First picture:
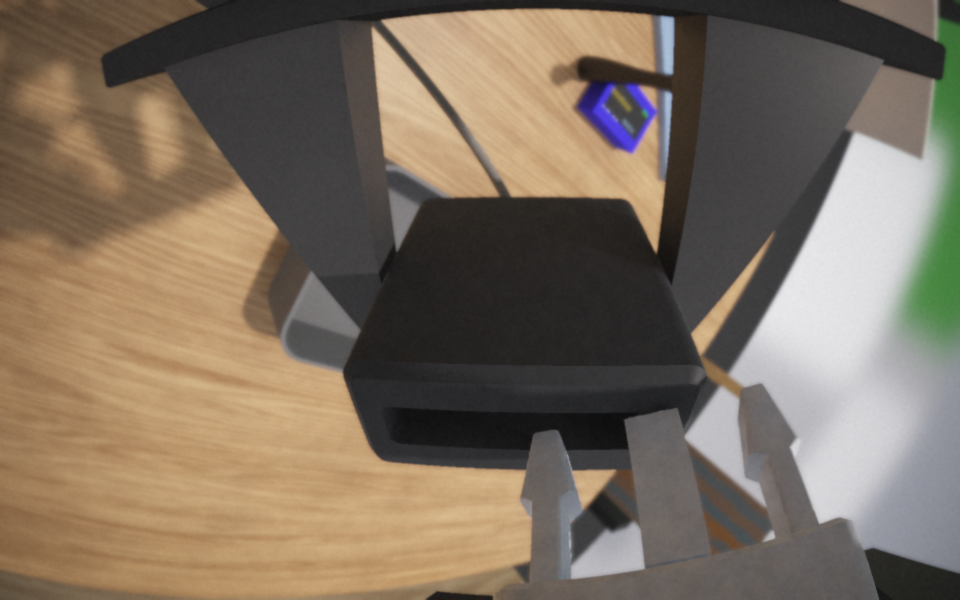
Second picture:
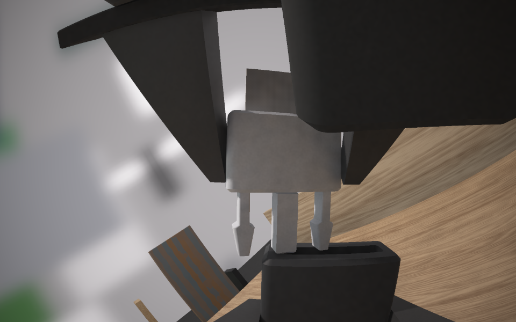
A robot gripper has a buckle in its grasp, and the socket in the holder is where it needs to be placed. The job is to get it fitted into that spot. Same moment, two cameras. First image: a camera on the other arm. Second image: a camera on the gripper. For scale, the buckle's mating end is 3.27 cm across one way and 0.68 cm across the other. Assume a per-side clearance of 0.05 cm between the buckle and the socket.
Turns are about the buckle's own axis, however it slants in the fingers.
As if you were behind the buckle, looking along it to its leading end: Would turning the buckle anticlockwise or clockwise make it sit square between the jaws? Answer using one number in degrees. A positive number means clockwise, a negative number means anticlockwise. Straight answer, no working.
17
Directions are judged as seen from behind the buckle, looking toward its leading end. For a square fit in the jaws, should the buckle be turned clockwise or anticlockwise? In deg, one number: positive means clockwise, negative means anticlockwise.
17
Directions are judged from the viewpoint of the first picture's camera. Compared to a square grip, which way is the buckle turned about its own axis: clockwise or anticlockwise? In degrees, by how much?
17° anticlockwise
